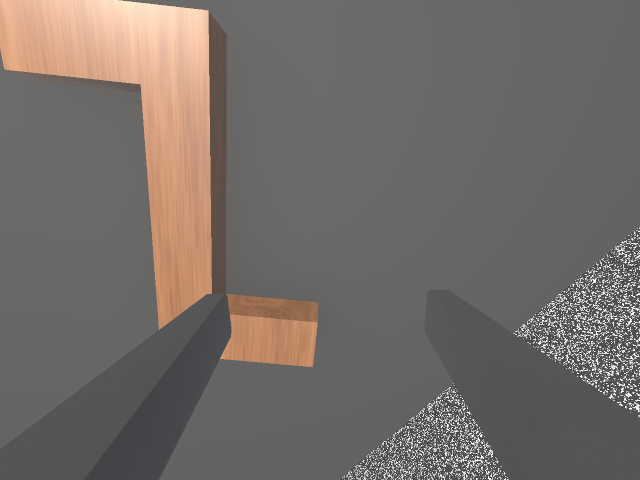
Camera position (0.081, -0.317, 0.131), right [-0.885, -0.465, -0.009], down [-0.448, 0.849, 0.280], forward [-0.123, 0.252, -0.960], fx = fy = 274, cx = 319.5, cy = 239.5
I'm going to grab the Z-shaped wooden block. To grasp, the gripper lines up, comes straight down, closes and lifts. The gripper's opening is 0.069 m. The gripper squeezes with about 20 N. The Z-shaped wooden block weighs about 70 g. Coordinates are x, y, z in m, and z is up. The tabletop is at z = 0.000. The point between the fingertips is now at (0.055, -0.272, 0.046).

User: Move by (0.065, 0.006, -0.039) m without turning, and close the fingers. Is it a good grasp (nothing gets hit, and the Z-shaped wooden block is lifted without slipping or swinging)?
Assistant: Yes.

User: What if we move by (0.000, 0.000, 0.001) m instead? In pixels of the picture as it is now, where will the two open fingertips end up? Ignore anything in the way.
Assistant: (228, 314) and (426, 311)

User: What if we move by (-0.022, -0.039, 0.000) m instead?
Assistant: (338, 247) and (552, 243)

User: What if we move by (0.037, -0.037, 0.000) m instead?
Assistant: (164, 167) and (392, 161)
